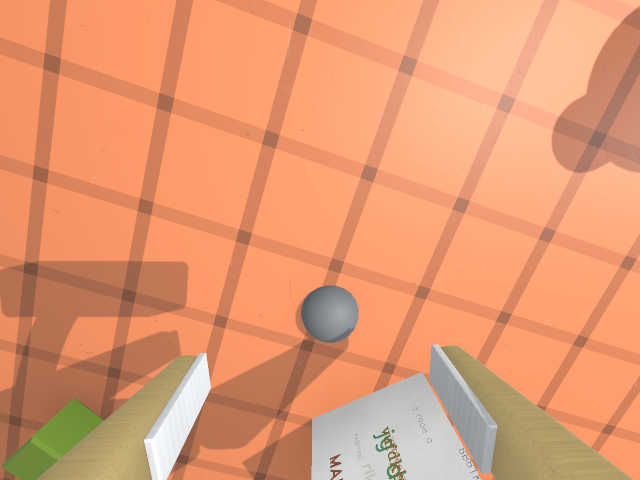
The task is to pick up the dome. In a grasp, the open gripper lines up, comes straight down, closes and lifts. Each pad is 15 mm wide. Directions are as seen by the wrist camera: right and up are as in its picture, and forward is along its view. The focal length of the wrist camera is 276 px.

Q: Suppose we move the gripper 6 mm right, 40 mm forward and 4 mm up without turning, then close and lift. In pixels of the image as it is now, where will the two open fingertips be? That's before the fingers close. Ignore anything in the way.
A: (254, 325) and (410, 319)

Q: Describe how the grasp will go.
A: It slips out of the fingers as they lift.

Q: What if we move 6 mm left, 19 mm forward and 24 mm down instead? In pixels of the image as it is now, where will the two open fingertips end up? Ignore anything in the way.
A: (212, 406) and (397, 399)

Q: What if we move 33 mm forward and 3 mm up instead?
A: (237, 330) and (402, 324)
